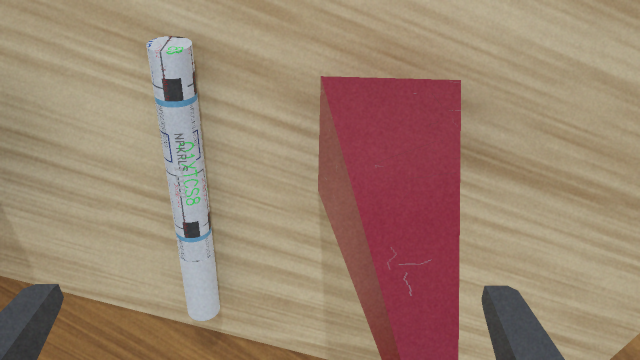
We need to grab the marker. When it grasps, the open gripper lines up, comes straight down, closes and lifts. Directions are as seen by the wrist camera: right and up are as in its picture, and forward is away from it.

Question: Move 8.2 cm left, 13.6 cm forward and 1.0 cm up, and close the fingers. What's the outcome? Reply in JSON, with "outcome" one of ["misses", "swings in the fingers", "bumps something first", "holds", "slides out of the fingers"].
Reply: {"outcome": "bumps something first"}

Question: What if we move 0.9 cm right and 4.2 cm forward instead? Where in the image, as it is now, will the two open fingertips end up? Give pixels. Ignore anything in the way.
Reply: (180, 254) and (464, 255)

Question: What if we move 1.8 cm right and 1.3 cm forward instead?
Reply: (187, 276) and (554, 277)

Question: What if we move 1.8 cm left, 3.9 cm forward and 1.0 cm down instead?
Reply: (66, 298) and (356, 299)
